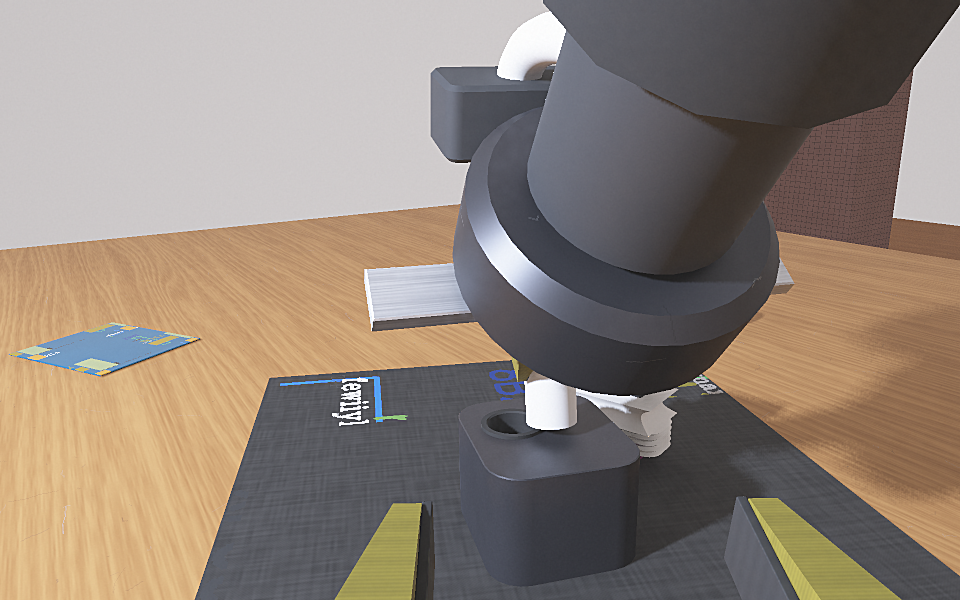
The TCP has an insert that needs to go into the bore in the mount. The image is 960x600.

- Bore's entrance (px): (512, 421)
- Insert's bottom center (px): (551, 421)
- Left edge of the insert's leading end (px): (526, 422)
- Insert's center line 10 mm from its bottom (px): (550, 394)
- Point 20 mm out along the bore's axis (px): (512, 370)
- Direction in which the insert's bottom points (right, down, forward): [0.06, 0.99, 0.16]
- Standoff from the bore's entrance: 2.3 mm
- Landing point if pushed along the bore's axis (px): (551, 427)
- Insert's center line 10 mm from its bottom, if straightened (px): (552, 395)
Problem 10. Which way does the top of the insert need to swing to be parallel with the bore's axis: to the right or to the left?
Right
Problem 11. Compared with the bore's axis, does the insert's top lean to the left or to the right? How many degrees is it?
Left, 3°
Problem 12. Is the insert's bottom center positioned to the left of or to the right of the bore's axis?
Right
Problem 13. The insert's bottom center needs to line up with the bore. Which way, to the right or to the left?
Left
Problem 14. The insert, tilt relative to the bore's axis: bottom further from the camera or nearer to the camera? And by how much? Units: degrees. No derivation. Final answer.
Nearer, 6°
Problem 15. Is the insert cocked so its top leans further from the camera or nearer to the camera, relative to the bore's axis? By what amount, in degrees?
Further, 6°
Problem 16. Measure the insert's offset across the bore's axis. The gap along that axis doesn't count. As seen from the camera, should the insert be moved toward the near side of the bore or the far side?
far
